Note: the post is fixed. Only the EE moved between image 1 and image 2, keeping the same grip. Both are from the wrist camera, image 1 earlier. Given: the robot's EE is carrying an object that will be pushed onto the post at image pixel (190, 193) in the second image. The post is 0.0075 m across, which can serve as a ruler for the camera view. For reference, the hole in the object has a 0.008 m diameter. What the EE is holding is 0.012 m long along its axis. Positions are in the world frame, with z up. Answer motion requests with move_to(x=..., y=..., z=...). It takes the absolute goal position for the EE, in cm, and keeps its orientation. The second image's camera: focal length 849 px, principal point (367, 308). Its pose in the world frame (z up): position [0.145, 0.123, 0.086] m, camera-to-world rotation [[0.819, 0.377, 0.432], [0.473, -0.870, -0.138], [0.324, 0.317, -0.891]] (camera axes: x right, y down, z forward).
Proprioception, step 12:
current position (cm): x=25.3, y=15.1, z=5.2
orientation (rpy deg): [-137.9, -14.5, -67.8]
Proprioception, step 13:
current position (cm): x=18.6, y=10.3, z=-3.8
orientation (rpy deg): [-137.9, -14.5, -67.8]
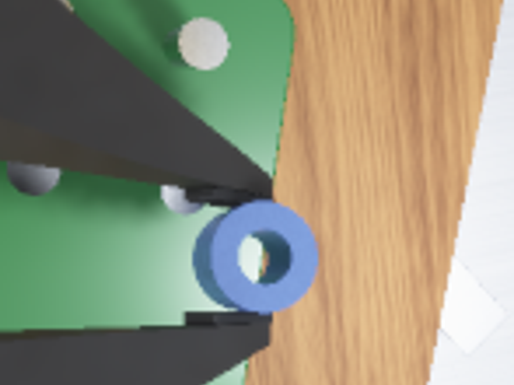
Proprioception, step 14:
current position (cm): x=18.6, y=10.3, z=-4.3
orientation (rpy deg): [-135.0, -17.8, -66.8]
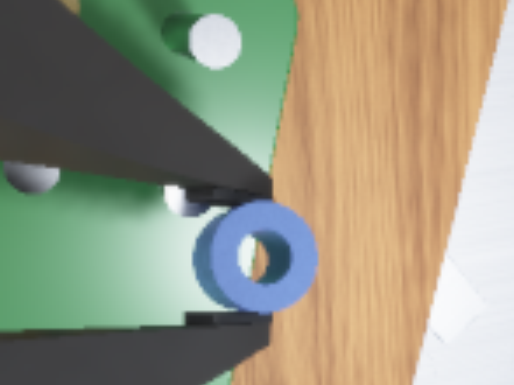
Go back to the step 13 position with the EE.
move_to(x=18.6, y=10.3, z=-3.8)
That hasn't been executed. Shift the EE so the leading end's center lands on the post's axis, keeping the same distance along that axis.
move_to(x=17.5, y=10.9, z=-4.3)
